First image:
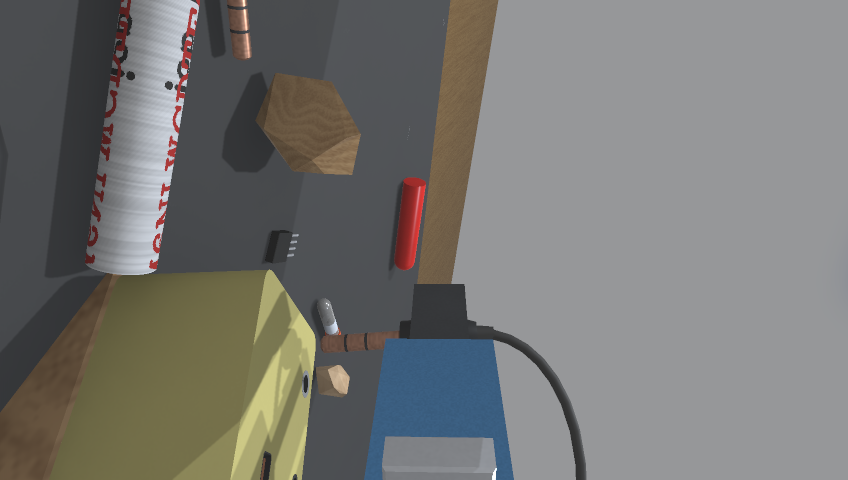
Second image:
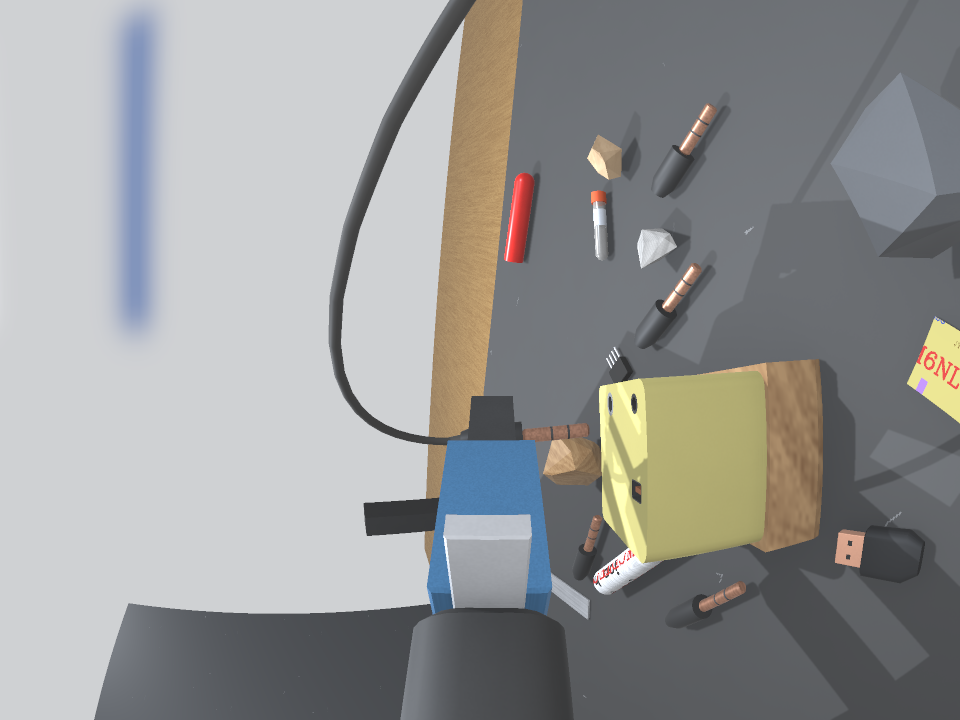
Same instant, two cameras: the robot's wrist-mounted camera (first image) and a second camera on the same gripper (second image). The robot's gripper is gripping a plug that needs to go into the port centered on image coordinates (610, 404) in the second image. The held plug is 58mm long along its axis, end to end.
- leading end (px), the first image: (322, 344)
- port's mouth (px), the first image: (305, 383)
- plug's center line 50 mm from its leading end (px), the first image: (456, 335)
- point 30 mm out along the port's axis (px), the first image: (384, 382)
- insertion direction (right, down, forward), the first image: [-1.00, 0.04, 0.05]
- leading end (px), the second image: (588, 429)
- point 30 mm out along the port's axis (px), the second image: (541, 408)
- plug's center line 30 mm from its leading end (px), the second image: (522, 436)
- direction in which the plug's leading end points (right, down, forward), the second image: [0.99, -0.09, -0.08]
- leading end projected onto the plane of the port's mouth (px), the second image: (605, 428)
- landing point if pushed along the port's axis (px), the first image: (301, 345)
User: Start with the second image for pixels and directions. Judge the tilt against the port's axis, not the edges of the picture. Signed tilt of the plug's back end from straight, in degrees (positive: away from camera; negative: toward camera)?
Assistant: +2°
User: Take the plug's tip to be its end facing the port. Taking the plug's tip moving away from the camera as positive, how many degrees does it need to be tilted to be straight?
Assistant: 2°
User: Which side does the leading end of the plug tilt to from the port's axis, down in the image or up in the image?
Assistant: up
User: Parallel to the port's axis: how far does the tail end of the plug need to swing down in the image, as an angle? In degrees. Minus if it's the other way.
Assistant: -2
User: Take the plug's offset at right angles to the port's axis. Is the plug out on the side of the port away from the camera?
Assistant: Yes
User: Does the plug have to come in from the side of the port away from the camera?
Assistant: Yes
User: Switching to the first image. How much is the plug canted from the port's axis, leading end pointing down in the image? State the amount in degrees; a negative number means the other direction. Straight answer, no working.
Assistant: 2
